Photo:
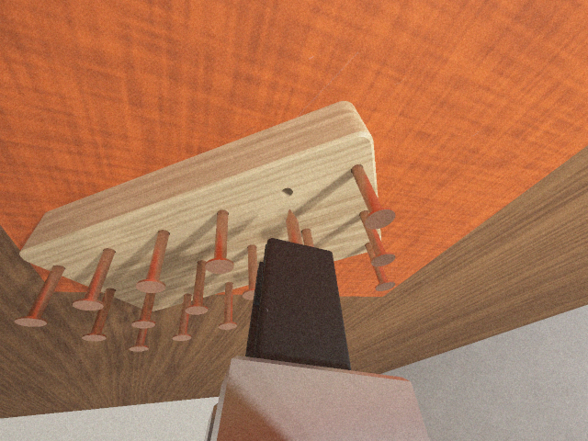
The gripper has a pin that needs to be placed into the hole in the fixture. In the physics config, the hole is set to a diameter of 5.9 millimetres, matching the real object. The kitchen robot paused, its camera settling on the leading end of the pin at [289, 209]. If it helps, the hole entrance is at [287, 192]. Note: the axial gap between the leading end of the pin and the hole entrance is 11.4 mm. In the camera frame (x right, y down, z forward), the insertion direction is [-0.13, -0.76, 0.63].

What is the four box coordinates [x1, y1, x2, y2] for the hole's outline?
[281, 188, 292, 196]
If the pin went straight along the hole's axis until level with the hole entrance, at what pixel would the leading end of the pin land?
[286, 192]
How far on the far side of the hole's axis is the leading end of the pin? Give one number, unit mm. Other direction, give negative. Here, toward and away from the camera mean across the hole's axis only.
0.0
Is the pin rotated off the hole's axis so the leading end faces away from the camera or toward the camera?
away
